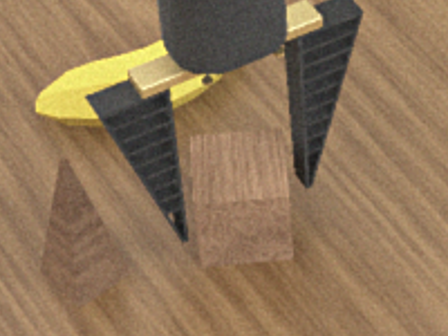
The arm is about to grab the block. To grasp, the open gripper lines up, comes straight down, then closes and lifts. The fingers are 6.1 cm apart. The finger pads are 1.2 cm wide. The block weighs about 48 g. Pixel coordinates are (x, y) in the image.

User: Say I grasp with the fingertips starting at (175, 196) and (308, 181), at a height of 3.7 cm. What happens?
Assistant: It's held firmly, and lifts cleanly.
